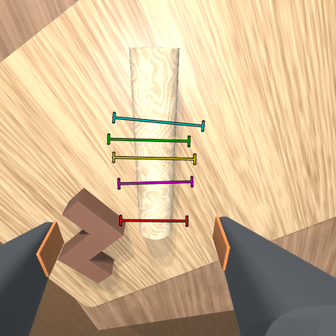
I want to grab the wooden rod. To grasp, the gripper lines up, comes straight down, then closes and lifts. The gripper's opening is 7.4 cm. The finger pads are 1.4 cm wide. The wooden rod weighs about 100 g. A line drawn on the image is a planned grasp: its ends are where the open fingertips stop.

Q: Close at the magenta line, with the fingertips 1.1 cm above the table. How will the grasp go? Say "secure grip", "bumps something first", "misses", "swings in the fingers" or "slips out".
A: secure grip
